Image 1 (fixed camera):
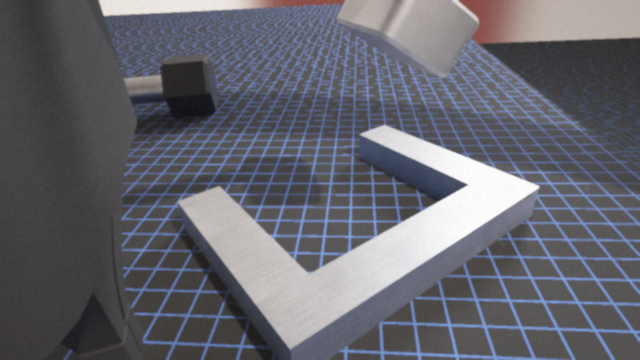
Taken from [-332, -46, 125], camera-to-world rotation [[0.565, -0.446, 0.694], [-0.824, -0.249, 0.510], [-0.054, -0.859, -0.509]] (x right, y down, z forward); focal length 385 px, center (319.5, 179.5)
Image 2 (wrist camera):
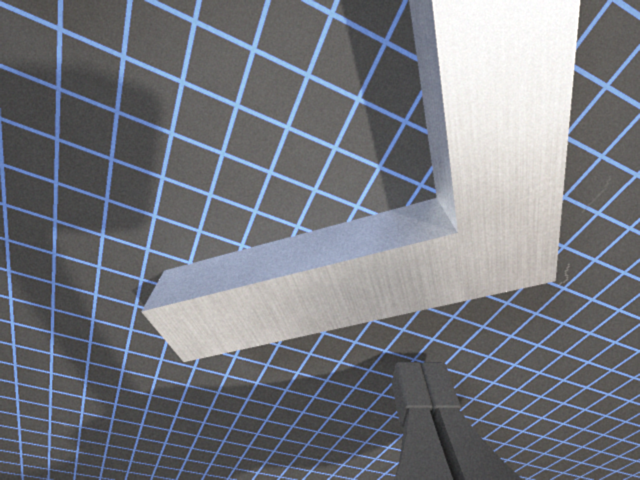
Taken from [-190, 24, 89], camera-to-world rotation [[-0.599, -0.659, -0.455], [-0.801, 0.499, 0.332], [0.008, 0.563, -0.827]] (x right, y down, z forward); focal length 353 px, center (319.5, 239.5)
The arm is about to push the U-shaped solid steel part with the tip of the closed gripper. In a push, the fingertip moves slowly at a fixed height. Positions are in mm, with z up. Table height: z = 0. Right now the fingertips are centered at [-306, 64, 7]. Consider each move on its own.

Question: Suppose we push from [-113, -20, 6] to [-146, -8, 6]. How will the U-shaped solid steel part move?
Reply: It slides along with almost no turn.

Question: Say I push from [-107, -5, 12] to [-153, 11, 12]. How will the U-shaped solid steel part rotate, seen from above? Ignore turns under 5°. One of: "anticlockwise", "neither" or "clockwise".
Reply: neither

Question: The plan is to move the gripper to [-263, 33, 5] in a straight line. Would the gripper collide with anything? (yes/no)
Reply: yes

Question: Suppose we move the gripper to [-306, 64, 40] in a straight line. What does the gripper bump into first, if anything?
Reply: Nothing

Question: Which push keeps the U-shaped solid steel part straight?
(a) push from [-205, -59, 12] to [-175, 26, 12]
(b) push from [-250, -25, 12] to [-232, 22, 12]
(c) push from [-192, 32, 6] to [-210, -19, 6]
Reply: (c)

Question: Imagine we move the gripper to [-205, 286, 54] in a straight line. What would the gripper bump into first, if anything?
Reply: Nothing

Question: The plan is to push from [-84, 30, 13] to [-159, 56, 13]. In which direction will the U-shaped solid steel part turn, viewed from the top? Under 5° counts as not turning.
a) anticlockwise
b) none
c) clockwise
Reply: a

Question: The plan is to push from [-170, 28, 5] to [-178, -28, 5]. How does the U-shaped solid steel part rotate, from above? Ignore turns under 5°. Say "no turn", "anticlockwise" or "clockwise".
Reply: clockwise

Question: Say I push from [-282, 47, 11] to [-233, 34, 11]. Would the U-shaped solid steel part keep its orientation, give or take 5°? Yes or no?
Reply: Yes

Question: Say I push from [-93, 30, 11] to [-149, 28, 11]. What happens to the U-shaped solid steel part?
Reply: It slides along with almost no turn.

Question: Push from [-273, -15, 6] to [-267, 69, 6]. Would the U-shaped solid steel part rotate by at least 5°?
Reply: Yes.
